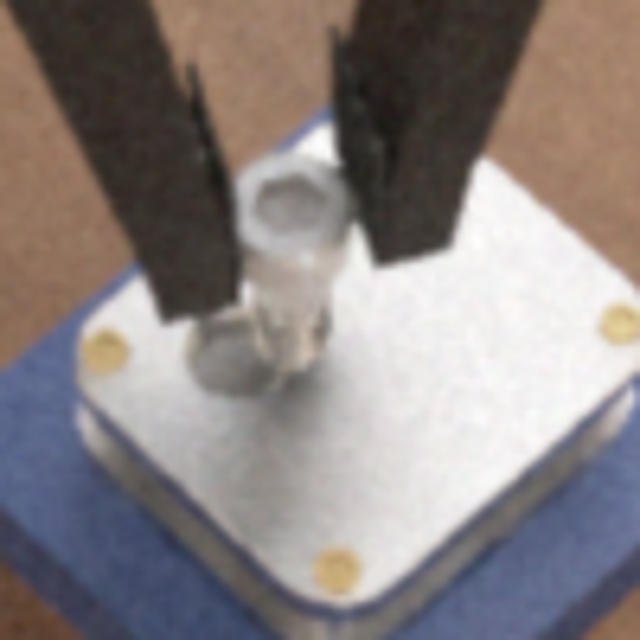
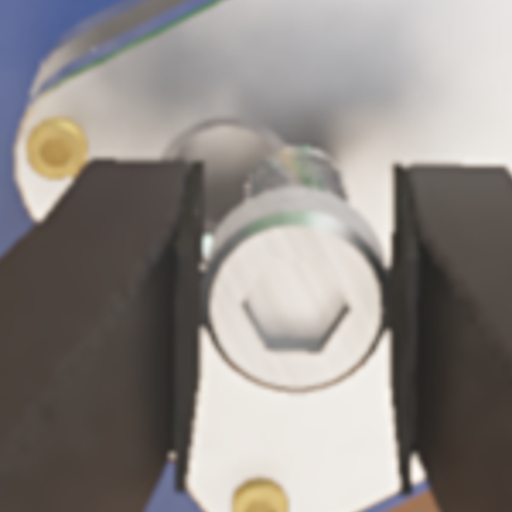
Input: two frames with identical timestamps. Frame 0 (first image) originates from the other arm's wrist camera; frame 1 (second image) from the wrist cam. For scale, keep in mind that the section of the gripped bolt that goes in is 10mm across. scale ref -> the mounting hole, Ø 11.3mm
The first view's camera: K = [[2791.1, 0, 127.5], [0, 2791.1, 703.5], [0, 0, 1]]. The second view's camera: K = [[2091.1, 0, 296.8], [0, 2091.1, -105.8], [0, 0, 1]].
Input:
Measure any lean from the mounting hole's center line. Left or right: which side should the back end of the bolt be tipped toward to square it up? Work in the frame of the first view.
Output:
Right
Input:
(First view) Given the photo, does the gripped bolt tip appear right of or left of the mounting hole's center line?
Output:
right
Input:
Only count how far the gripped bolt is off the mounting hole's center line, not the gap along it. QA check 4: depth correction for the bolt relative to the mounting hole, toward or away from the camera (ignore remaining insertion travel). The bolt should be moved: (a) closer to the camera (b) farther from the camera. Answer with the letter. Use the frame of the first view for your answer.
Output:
a
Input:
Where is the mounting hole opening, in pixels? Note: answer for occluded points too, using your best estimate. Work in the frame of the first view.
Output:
(239, 351)
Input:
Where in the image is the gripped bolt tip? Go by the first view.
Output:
(291, 336)
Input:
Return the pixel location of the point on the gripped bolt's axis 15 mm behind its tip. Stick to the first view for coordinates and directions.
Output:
(290, 272)
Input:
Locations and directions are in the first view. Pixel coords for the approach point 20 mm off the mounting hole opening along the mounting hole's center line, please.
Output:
(241, 268)
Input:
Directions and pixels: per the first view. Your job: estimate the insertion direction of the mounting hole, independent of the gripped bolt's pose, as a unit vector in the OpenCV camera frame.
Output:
[0.02, 0.37, 0.93]
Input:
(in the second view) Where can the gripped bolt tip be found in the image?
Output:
(297, 194)
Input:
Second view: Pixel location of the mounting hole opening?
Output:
(226, 188)
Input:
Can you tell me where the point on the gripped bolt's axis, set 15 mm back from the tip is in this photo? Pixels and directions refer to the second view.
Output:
(296, 246)
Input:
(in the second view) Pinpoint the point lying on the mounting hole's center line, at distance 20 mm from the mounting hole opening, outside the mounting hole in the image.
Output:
(227, 262)
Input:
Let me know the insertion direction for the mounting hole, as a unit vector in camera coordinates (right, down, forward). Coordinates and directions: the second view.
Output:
[-0.03, -0.18, 0.98]
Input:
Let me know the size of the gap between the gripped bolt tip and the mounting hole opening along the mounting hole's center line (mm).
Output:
1
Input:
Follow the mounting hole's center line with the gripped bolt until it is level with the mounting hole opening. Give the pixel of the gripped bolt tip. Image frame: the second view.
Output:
(297, 190)
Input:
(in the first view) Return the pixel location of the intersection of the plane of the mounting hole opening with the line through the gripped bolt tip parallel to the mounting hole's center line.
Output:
(291, 341)
